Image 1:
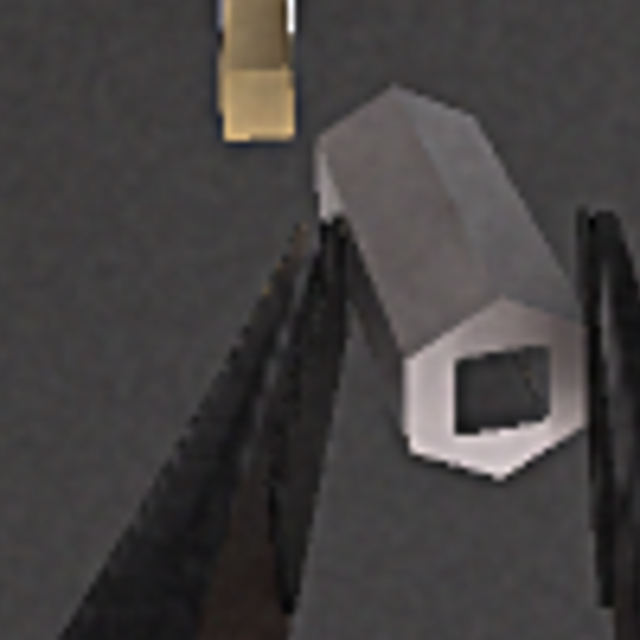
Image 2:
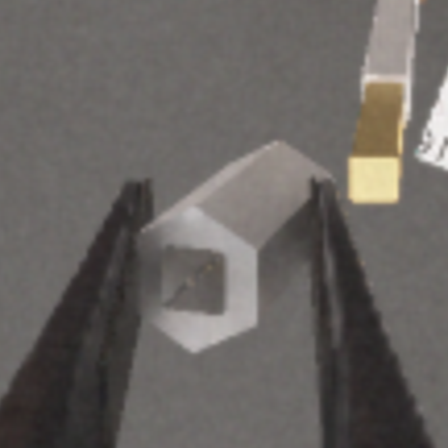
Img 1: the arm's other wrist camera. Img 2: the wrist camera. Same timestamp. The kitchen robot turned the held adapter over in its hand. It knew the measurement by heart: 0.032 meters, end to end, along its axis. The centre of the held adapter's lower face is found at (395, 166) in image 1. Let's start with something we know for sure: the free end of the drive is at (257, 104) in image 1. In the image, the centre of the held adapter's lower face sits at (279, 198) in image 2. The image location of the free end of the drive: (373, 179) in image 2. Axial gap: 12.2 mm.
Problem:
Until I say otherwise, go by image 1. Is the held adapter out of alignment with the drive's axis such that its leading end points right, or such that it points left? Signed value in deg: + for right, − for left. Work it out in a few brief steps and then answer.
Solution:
Leading end at (395, 166)
30 mm back along its center line: (493, 373)
If it were straight, that would be at (429, 327)
The difference has a component of 60.4 px right
At about 14.67 px/mm, that's 60.4 / 14.67 = 4.1 mm
Its tail end leans asin(4.1 / 30) = 8° that way, so its leading end points left
So: -8
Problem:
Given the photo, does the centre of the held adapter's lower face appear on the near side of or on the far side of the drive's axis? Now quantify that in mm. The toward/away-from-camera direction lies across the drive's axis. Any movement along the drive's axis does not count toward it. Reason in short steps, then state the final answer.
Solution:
Image 1: leading end at (395, 166), drive at (257, 104)
Image 2: leading end at (279, 198), drive at (373, 179)
Let g be the gap along the axis, d the offset away from image 1's camera, and s the offset to the right in image 1
s ≈ 11.1 mm
In image 1 it looks 5.2 mm out along the axis: 0.33 g + 0.94 d - 0.1 s = 5.2
In image 2 it looks 4.1 mm out along the axis: 0.39 g - 0.91 d + 0.14 s = 4.1
Solving: g = 12.2 mm, d = 2.4 mm
So: far side, 2.4 mm
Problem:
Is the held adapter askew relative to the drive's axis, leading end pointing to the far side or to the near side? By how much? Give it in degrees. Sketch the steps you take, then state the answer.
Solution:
Leading end at (395, 166)
30 mm back along its center line: (493, 373)
If it were straight, that would be at (429, 327)
The difference has a component of 57.2 px to the far side
At about 12.95 px/mm, that's 57.2 / 12.95 = 4.4 mm
Its tail end leans asin(4.4 / 30) = 8° that way, so its leading end points to the near side
So: near side, 8°
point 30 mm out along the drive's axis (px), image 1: (259, 241)
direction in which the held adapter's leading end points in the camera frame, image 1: [-0.28, -0.40, 0.87]
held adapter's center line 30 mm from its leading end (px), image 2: (200, 273)
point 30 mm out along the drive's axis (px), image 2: (359, 284)
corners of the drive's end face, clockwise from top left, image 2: (350, 156), (398, 158), (397, 202), (350, 200)
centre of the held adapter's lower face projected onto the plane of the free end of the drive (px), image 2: (290, 162)
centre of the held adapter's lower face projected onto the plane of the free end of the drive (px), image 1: (385, 116)
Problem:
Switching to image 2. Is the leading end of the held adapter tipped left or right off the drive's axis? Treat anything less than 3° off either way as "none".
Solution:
right
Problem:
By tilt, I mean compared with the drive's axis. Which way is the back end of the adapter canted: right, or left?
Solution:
It's canted left.
